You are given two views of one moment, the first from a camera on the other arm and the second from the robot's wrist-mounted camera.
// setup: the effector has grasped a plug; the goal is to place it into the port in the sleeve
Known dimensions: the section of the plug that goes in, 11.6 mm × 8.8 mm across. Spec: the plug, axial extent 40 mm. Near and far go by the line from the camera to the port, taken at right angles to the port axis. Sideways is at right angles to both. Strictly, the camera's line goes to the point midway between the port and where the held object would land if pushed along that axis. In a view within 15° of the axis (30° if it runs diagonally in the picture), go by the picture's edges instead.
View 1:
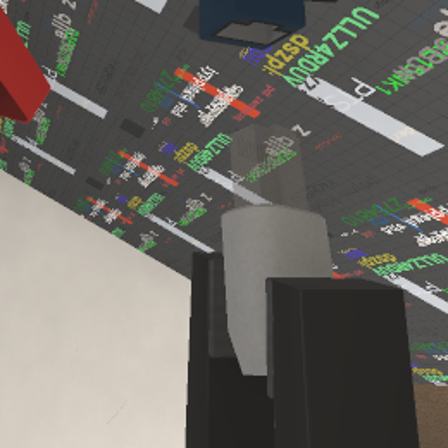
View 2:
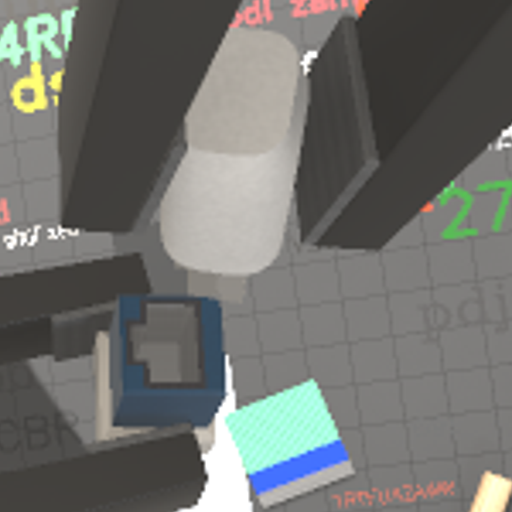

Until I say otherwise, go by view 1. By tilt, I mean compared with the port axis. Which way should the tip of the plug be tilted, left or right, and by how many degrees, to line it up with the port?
Right, 3 degrees
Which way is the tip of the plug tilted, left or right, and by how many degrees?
Left, 3 degrees
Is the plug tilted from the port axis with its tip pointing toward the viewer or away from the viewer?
Away
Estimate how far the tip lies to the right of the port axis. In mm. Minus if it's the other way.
1.5
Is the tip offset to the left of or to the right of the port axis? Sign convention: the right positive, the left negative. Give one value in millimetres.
1.5
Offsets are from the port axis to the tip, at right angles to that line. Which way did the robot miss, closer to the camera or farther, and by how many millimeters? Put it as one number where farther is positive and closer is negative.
+5.3 mm
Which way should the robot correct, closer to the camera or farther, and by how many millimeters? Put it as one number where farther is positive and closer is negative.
-5.3 mm
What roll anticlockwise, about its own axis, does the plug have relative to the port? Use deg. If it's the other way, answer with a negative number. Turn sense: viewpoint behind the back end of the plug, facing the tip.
-13
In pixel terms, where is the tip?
[263, 135]
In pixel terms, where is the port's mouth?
[250, 34]
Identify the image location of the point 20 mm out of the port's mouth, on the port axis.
[255, 135]
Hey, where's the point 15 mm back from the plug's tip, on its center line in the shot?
[272, 215]
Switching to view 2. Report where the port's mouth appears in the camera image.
[172, 342]
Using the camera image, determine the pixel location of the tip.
[222, 257]
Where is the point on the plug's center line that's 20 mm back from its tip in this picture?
[228, 185]
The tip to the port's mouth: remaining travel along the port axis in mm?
18.9 mm
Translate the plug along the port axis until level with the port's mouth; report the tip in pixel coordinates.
[196, 316]
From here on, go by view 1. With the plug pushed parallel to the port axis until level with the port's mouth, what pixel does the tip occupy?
[259, 43]
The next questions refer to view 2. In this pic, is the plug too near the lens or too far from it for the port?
Too far
